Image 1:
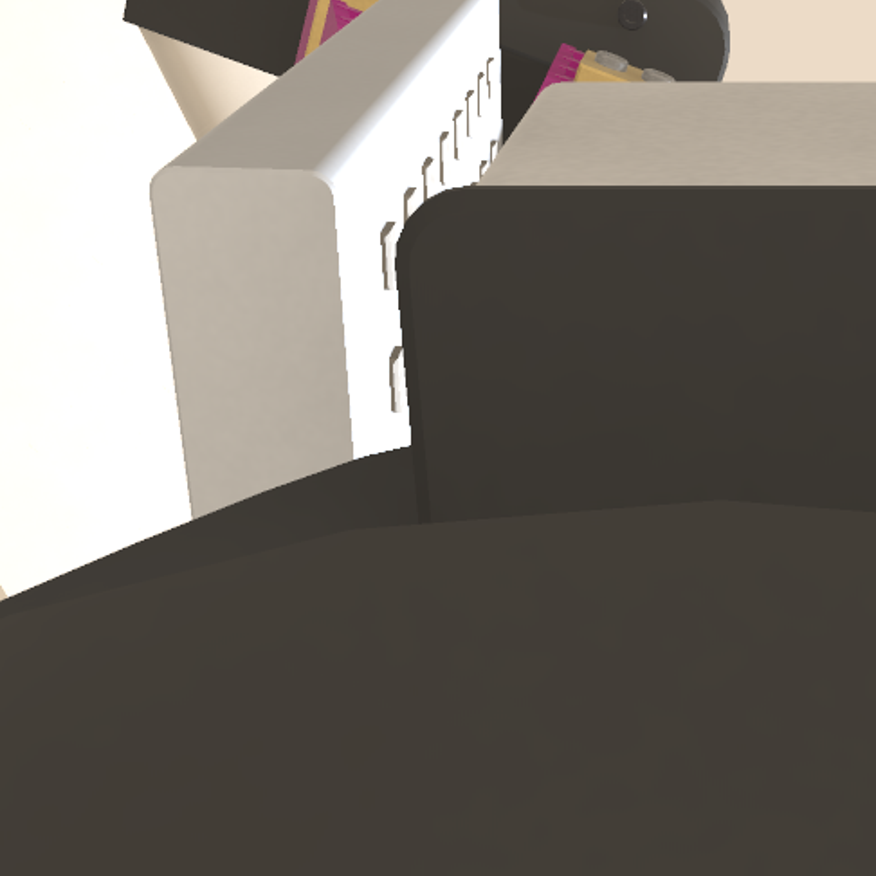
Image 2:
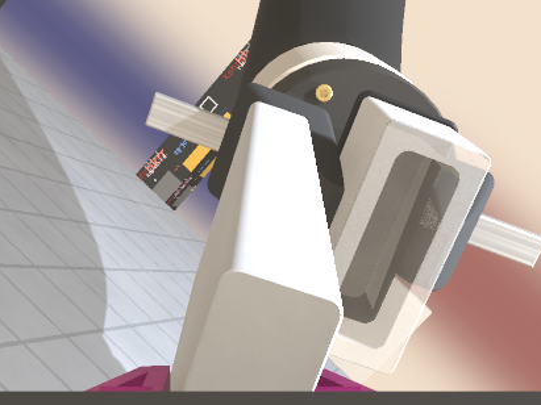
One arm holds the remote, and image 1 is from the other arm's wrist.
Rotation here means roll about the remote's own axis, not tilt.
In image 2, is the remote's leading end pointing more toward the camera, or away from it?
away
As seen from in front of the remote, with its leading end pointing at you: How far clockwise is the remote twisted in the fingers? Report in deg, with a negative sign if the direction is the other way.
-18
